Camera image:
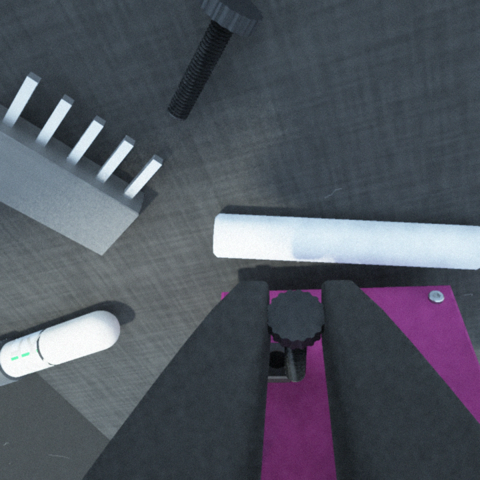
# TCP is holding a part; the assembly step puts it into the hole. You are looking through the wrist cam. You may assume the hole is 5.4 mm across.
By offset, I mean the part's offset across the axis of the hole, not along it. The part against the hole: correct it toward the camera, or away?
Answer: away
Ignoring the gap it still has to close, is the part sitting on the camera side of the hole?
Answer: Yes
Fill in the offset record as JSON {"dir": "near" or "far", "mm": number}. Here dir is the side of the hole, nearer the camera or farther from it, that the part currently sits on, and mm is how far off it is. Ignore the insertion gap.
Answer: {"dir": "near", "mm": 4.3}
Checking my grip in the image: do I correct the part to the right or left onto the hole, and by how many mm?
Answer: Left, 4.3 mm
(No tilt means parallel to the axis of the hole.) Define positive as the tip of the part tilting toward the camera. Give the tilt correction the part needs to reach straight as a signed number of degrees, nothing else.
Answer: 8
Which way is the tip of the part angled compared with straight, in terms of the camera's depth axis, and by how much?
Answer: Away from the camera, 8°
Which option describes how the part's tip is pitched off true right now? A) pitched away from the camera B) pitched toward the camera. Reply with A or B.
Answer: A
